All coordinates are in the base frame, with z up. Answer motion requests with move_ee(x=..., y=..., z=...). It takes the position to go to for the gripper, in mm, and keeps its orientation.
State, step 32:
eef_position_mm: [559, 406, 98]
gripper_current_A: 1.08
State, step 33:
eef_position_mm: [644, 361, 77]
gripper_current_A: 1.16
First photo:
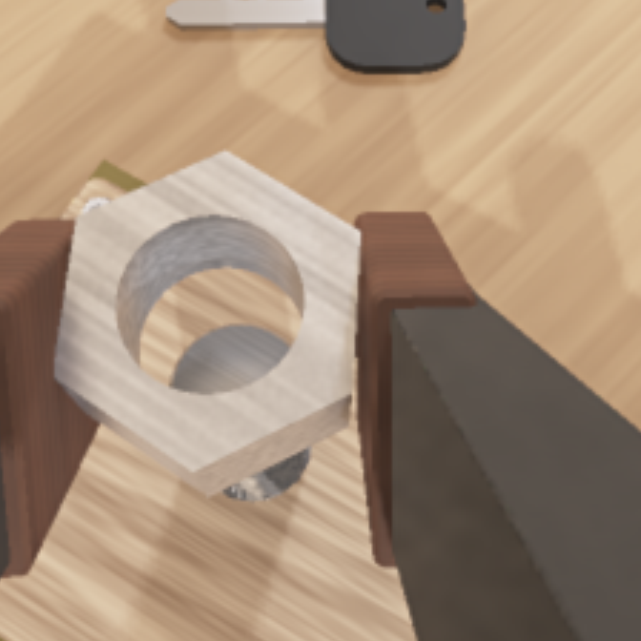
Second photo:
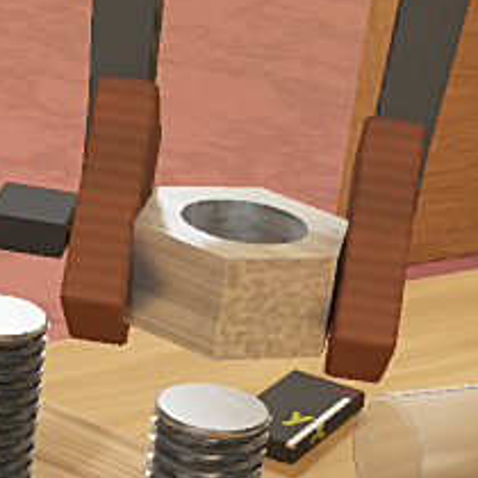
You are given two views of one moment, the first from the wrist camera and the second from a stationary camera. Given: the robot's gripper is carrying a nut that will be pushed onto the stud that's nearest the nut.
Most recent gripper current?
1.16 A
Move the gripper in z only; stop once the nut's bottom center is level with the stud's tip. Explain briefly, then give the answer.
Now at [644, 361, 77]
Move by [0, 0, -13]
x: 644 + 0 = 644
y: 361 + 0 = 361
z: 77 - 13 = 64
So: move_ee(x=644, y=361, z=64)
